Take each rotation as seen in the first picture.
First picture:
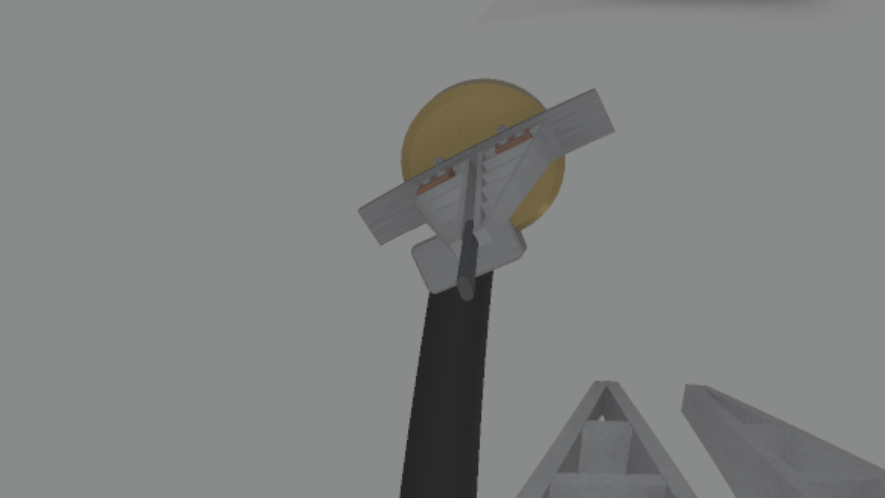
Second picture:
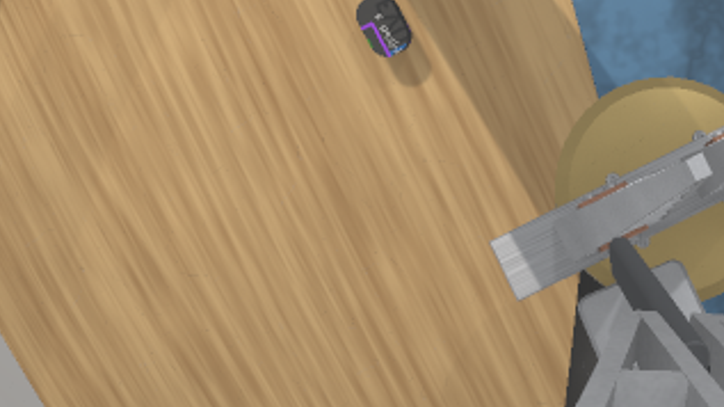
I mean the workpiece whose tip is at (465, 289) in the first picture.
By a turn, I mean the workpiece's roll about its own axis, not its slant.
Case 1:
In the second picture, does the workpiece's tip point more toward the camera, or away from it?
Away

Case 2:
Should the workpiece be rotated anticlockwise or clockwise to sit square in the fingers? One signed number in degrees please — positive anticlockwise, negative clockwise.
13
